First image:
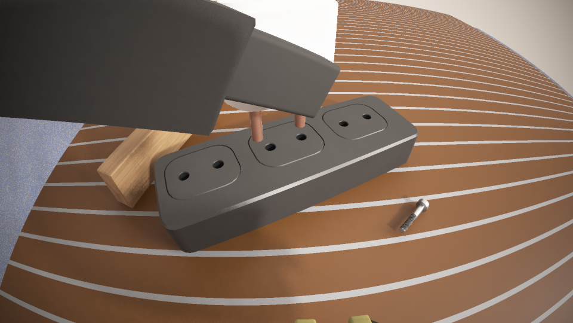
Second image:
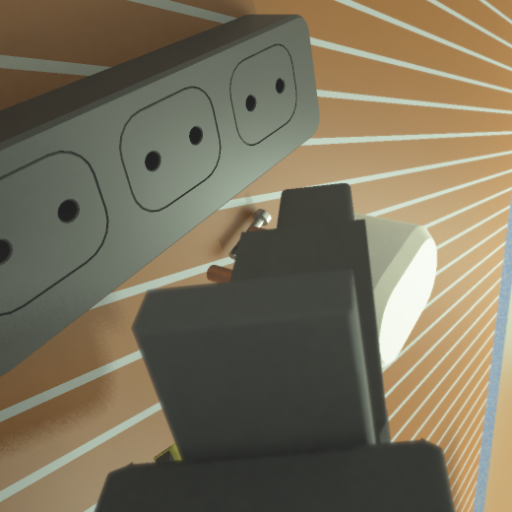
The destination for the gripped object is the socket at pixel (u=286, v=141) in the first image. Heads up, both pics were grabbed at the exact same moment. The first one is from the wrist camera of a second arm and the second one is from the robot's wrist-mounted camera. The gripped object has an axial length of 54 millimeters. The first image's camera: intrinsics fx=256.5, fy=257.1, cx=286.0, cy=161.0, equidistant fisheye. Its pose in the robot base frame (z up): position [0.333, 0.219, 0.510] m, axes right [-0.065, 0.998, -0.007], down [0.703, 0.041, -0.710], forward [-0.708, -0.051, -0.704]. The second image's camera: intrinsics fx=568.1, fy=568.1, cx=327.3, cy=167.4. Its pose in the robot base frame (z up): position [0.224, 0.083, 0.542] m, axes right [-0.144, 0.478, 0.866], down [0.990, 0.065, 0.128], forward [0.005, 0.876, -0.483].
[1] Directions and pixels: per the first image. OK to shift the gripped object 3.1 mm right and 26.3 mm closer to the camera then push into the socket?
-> Not yet. That move goes the wrong way. Move the gripped object 3.1 mm right and 26.3 mm farther from the camera. Then guide it straight in.
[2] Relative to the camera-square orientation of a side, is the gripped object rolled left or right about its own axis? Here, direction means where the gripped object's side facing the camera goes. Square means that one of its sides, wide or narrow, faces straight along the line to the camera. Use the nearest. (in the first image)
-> right
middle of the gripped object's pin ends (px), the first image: (279, 132)
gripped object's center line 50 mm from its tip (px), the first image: (275, 5)
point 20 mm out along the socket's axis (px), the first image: (285, 111)
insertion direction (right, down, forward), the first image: [0.01, 0.71, 0.70]
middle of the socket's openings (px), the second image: (175, 147)
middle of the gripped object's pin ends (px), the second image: (232, 251)
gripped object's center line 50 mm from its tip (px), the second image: (397, 293)
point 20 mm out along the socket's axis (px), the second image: (226, 155)
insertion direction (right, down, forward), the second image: [-0.87, -0.13, 0.48]
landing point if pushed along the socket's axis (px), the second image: (161, 233)
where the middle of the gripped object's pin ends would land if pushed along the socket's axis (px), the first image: (280, 177)
